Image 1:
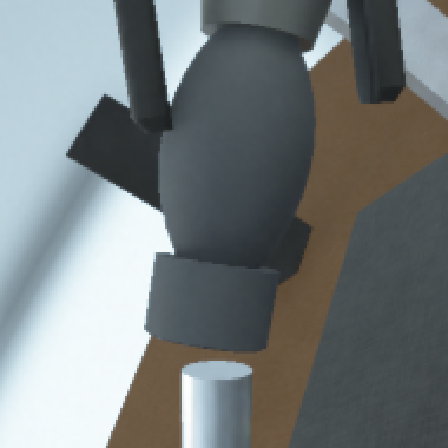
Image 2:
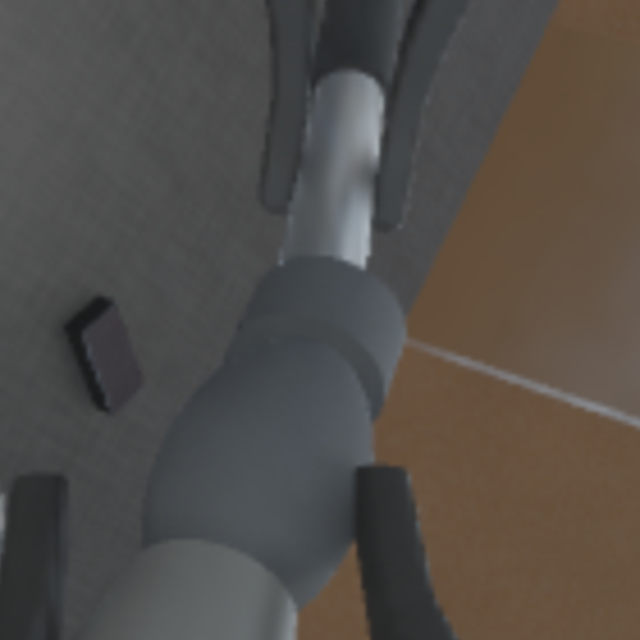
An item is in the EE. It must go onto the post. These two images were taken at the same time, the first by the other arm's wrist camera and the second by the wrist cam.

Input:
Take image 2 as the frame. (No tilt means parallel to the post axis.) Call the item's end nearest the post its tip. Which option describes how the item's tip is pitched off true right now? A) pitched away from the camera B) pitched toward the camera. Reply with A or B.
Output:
B

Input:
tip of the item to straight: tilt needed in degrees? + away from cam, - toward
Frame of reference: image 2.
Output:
+5°

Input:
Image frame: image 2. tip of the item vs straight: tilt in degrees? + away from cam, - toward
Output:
-5°

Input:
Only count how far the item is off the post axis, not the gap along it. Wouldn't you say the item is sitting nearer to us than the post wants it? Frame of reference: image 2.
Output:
Yes

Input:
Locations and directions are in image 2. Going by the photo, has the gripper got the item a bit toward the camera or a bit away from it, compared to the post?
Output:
A bit toward the camera, 9.9 mm.

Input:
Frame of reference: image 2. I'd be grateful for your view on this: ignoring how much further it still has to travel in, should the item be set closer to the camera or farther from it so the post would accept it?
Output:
farther

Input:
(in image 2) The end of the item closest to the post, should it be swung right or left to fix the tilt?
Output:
It should be swung left.

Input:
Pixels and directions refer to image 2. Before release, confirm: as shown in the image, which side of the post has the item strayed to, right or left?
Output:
Right

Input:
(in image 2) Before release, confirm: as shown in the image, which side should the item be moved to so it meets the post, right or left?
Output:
Left
